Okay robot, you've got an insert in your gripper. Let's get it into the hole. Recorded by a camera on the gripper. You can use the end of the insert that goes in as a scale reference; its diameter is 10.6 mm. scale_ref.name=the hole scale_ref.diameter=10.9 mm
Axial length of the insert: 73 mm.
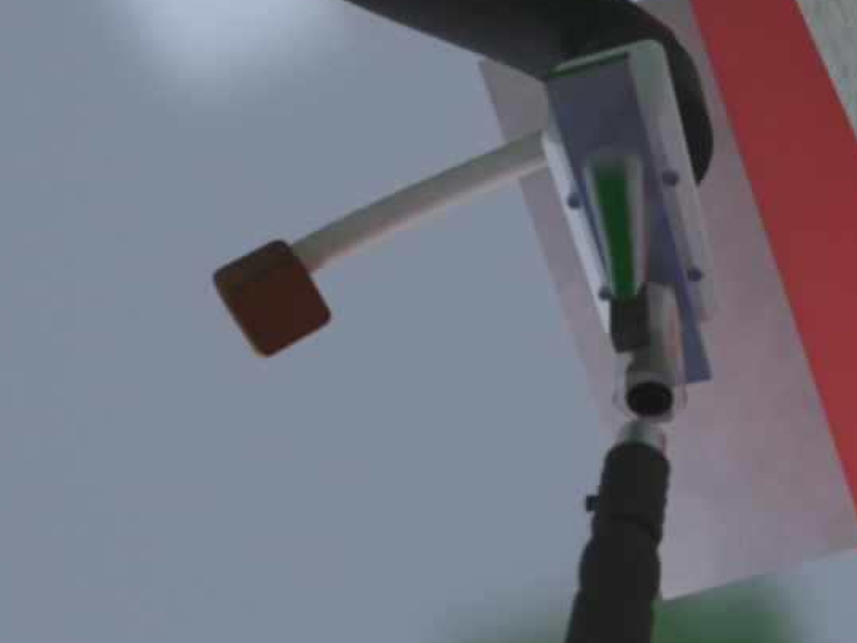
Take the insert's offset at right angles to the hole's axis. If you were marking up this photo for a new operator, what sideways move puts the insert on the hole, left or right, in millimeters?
Right, 2.1 mm
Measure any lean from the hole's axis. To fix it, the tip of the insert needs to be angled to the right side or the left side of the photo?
It needs to be angled to the left side.
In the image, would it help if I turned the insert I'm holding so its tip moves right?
No
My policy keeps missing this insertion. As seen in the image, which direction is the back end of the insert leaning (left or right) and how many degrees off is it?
Left, 8 degrees
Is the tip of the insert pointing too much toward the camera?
No
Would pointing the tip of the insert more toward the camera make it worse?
No
